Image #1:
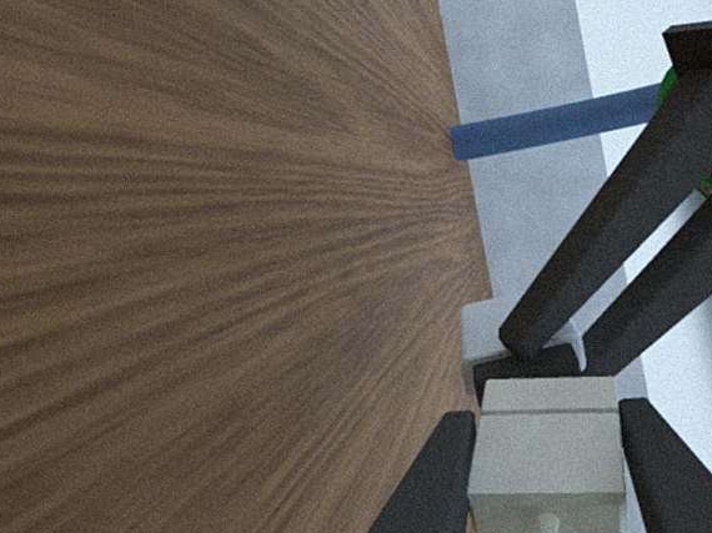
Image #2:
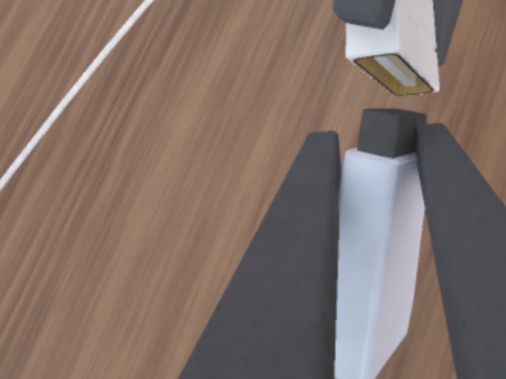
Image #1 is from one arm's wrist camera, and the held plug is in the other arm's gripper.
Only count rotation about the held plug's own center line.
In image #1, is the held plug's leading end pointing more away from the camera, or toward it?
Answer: Toward
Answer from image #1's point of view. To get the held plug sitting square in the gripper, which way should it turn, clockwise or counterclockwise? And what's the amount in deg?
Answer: 18° counterclockwise
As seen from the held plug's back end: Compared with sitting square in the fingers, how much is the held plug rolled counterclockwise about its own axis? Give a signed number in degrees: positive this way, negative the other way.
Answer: 18
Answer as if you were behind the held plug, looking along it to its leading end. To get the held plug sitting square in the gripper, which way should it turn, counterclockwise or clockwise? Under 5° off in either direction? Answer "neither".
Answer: Clockwise
